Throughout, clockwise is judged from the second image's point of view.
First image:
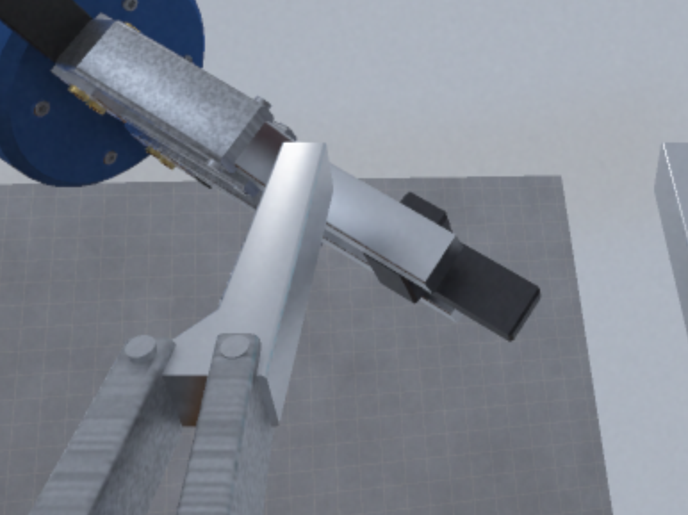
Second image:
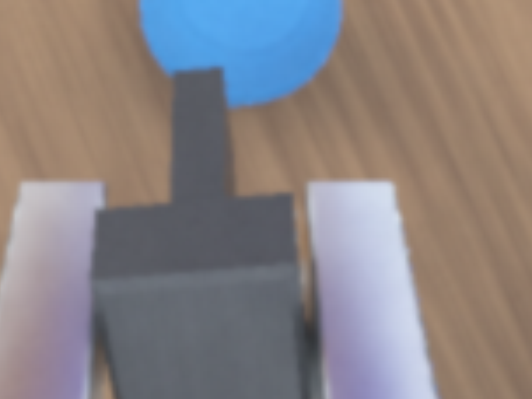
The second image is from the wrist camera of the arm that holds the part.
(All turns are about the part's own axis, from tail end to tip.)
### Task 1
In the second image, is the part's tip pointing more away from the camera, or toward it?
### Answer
Away

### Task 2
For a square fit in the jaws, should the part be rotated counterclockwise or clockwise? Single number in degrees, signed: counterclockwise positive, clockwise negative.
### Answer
-6

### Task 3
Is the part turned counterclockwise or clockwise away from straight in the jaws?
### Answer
Counterclockwise
